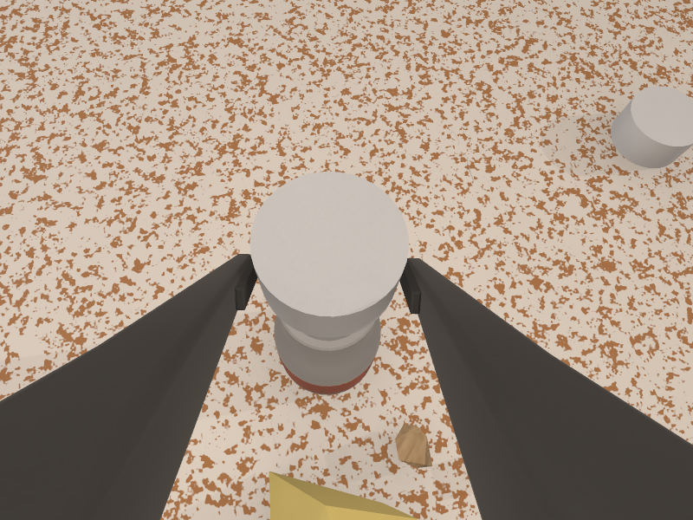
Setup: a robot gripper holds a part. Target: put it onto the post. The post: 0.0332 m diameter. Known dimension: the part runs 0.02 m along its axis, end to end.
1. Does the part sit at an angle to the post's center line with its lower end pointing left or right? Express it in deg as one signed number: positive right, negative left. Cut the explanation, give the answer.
0
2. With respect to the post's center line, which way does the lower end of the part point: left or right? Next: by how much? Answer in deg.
0°
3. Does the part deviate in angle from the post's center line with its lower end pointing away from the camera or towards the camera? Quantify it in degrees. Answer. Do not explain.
0°
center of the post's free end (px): x=328, y=299
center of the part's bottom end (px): x=329, y=270
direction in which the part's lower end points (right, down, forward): [-0.03, 0.39, 0.92]
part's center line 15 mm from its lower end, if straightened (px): x=329, y=248
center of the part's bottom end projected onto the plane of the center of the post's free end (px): x=328, y=299
